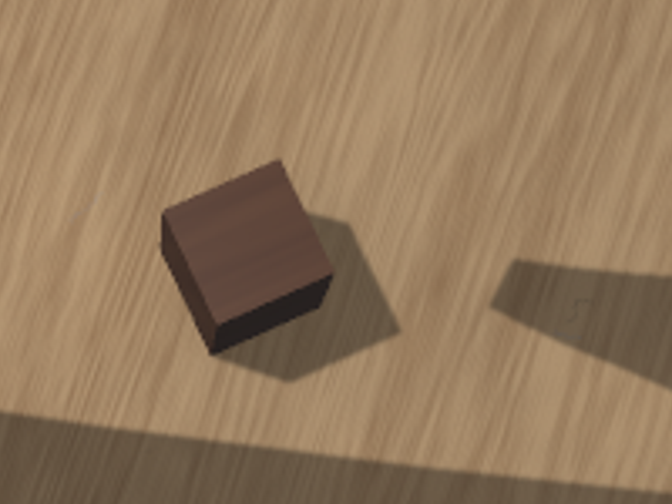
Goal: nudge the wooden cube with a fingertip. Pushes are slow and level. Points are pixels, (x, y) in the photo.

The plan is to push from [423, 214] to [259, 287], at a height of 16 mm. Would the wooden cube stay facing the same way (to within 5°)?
No.
